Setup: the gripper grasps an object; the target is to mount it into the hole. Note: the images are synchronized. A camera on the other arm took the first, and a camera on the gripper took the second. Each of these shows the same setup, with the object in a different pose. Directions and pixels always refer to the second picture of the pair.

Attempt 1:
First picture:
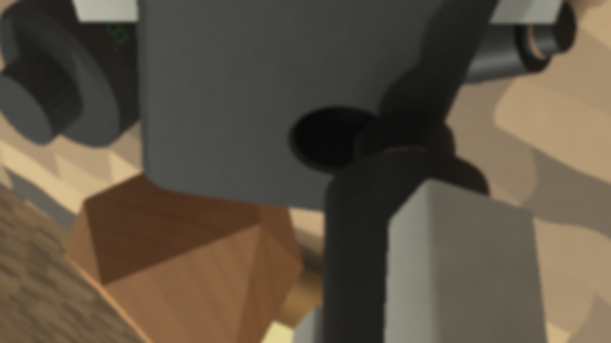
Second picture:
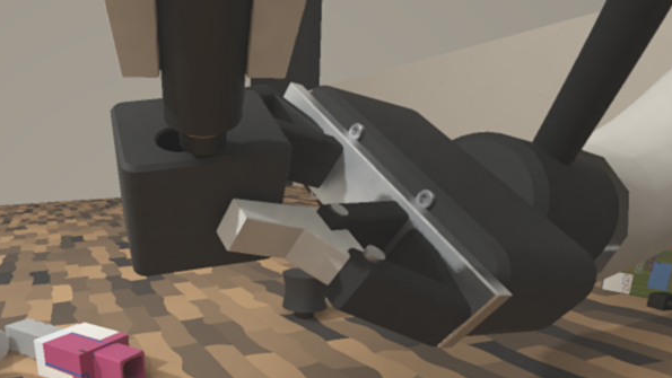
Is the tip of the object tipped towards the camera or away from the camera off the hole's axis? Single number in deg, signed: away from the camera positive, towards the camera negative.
4

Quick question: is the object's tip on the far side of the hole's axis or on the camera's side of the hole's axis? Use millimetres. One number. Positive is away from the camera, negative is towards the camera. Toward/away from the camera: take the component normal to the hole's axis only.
-5

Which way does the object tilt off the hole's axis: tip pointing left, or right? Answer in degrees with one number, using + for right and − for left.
1

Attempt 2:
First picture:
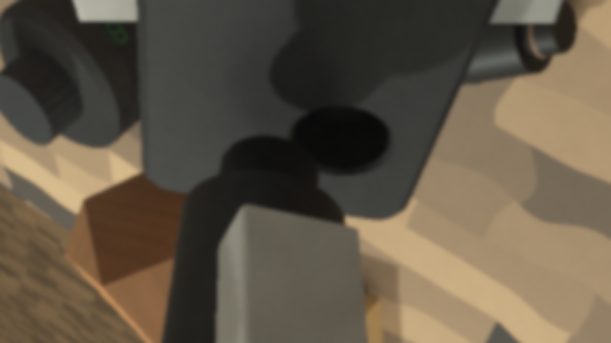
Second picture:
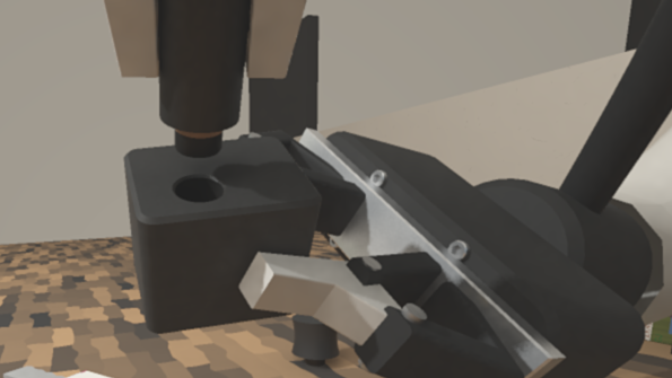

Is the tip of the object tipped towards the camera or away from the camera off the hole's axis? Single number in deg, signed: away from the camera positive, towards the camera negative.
-1

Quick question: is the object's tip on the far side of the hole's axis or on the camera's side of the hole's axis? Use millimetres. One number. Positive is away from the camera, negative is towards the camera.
7

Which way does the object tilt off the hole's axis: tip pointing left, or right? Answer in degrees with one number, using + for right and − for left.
-2

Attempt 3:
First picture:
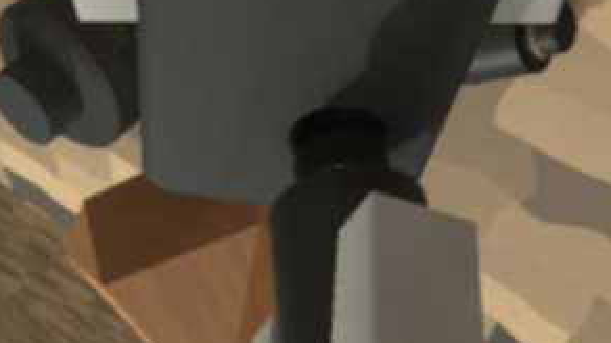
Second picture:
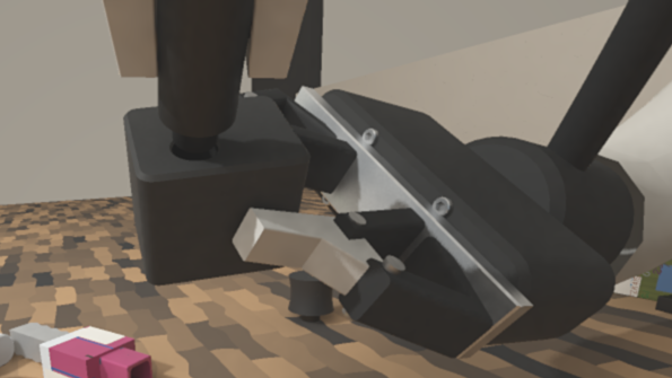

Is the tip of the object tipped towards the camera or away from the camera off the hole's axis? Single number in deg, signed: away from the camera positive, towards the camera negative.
9

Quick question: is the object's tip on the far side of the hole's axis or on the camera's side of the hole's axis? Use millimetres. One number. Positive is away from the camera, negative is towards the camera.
0

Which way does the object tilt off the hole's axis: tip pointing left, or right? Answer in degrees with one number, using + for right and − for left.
-3

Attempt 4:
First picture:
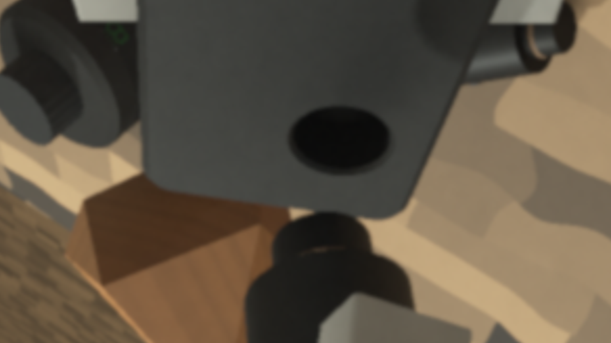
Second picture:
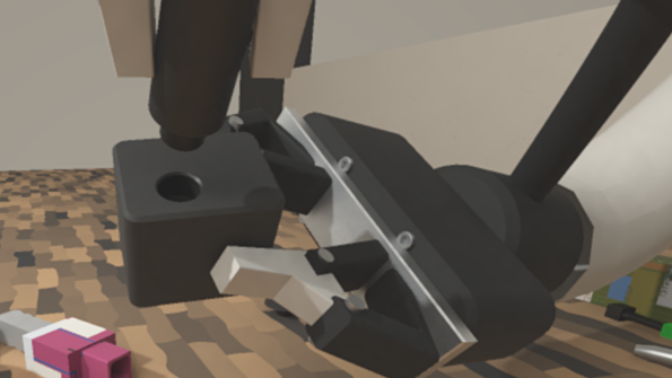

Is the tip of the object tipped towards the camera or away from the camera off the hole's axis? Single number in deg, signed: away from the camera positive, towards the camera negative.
8

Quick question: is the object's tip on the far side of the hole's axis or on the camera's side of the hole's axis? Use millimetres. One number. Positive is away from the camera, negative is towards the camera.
1

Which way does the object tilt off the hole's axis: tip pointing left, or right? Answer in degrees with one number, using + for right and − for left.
-7
